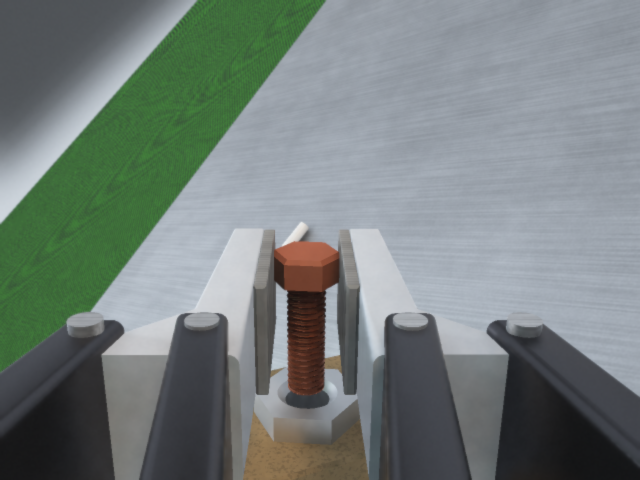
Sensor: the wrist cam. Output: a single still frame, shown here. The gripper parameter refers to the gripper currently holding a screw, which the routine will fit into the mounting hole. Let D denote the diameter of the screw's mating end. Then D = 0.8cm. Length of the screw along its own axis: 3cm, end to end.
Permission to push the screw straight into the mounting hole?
Yes. It's lined up and straight, so guide it straight in.
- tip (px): (306, 386)
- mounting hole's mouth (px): (307, 391)
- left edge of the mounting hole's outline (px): (285, 391)
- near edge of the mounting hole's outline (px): (307, 404)
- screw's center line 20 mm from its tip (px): (306, 298)
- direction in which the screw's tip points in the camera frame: [-0.01, 0.95, 0.32]
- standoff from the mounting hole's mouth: 2 mm
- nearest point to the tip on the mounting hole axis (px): (307, 385)
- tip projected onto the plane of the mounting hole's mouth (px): (306, 393)
